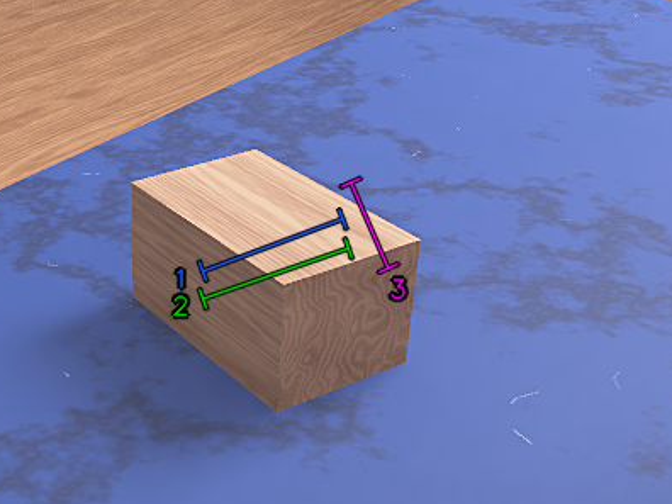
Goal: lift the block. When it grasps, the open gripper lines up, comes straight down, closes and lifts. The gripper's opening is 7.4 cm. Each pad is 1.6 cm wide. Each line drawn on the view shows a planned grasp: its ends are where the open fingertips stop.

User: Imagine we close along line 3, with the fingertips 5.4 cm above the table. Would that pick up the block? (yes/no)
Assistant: no
